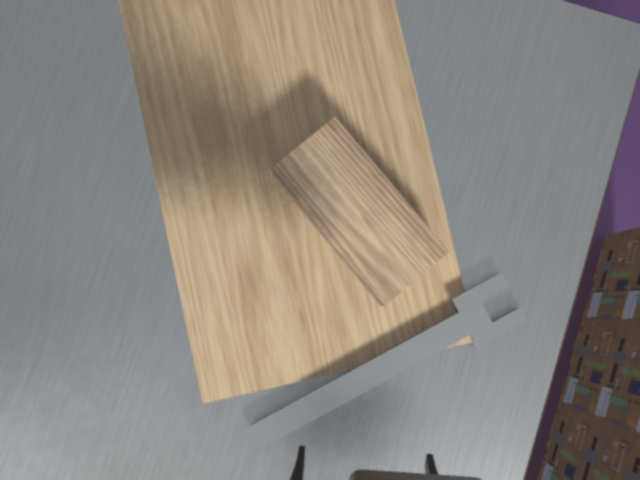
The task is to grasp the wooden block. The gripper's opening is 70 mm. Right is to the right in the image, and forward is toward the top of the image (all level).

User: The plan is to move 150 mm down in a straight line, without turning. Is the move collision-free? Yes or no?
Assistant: No
